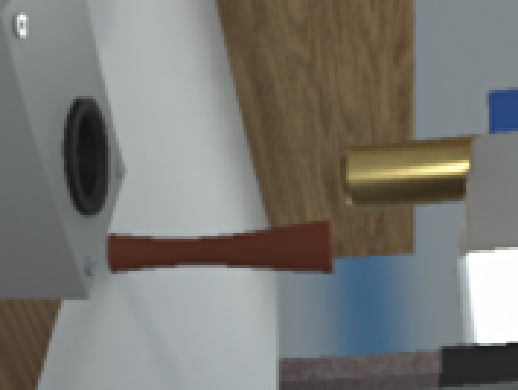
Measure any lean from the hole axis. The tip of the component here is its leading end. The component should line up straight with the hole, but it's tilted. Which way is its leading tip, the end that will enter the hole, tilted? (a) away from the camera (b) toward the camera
a
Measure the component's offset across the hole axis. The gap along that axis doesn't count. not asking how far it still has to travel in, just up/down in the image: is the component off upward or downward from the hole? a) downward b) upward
a
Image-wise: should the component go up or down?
Up
